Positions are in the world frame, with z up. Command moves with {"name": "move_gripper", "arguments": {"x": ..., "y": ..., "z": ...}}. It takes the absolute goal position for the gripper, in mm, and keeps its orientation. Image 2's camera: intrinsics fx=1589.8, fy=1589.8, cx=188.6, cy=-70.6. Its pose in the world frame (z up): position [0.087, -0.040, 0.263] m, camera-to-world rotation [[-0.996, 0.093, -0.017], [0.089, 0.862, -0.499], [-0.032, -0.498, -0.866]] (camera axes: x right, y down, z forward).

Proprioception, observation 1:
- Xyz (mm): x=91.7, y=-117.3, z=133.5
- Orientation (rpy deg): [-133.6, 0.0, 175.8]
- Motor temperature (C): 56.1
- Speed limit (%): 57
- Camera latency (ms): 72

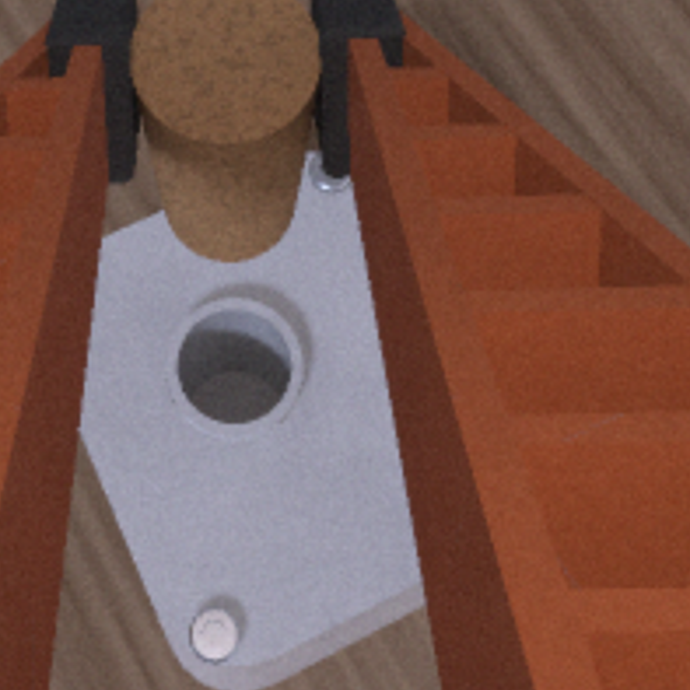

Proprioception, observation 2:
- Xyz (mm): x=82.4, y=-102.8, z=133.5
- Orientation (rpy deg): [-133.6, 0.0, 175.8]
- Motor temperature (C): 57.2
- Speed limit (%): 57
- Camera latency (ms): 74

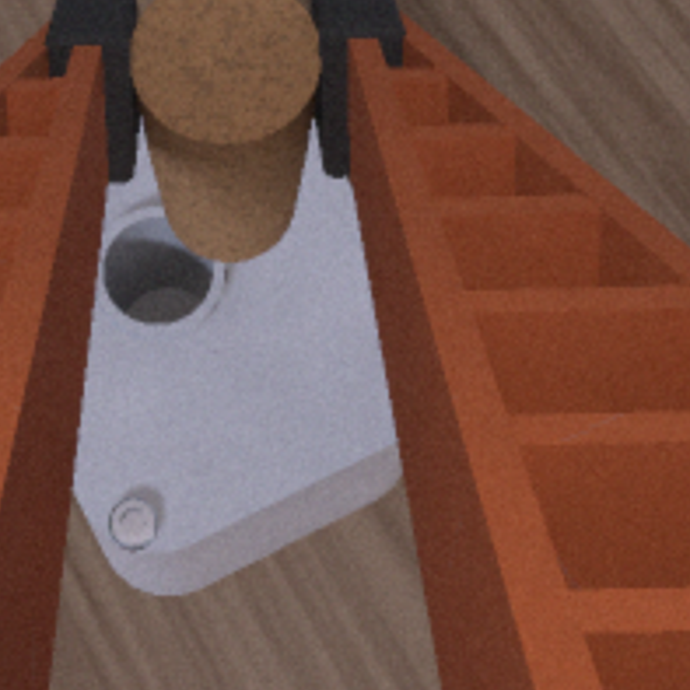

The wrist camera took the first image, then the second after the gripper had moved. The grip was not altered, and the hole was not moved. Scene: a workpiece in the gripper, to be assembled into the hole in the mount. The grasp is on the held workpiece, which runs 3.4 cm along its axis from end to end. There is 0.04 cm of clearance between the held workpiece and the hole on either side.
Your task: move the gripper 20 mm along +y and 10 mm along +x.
{"name": "move_gripper", "arguments": {"x": 92.4, "y": -82.8, "z": 133.5}}

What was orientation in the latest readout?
[-133.6, 0.0, 175.8]
